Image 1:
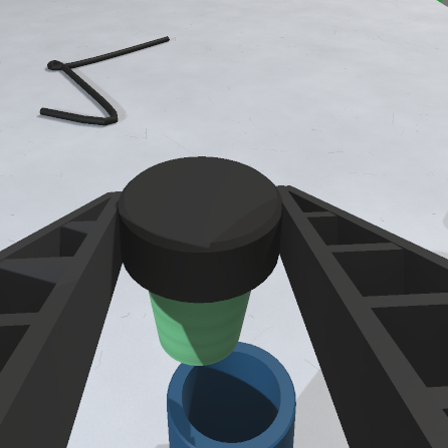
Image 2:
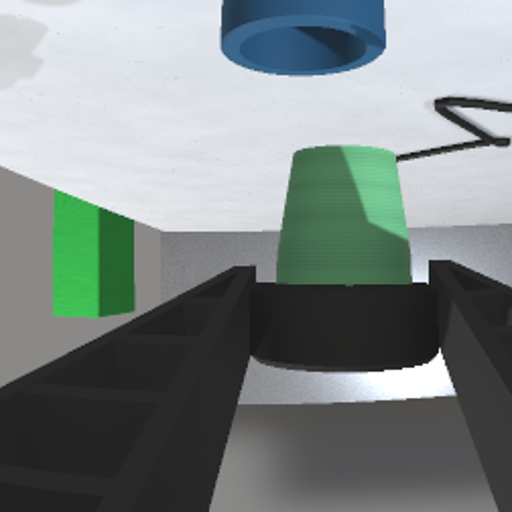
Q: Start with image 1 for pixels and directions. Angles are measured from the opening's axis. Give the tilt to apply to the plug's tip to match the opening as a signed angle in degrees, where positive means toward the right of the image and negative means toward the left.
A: +2°
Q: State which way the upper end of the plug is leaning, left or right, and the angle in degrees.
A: Right, 2 degrees
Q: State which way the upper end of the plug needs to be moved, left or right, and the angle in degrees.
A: Left, 2 degrees
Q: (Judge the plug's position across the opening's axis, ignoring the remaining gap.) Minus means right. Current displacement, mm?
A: 6.3 mm
